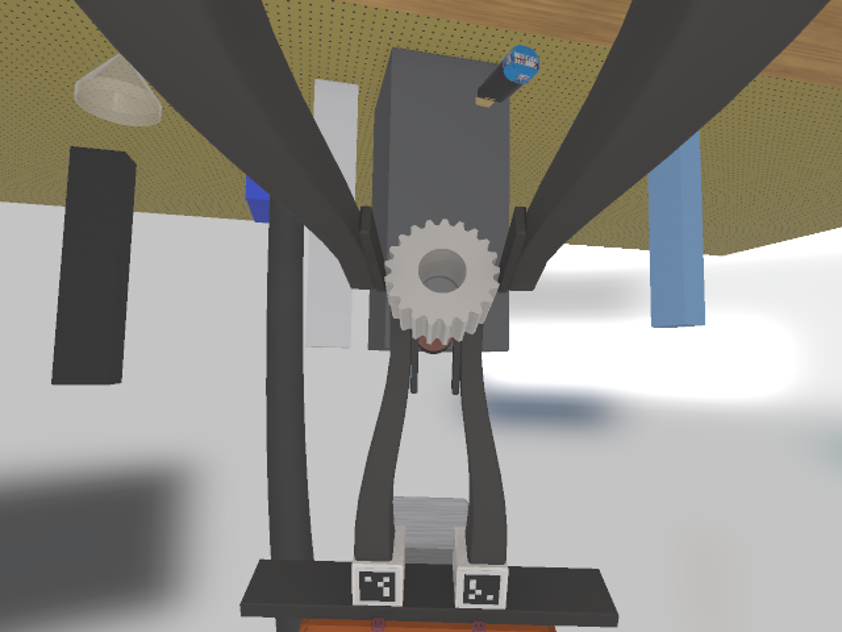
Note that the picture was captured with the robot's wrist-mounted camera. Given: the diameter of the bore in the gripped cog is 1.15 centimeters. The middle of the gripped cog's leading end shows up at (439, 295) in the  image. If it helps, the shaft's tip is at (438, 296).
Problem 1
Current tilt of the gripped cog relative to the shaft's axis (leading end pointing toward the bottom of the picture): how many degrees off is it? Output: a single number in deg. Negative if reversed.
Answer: 7.5
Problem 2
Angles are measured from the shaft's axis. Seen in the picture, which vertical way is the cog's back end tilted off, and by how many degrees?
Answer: Up, 7.5°
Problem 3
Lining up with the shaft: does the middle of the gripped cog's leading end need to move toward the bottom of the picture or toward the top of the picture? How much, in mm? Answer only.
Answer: 0.0 mm
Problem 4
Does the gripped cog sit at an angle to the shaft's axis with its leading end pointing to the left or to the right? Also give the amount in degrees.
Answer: left, 0.5°
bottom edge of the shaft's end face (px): (438, 316)
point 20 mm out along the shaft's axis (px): (441, 277)
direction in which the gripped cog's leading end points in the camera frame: [0.00, 0.32, 0.95]
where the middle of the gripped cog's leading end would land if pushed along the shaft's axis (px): (439, 296)
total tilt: 7.5°
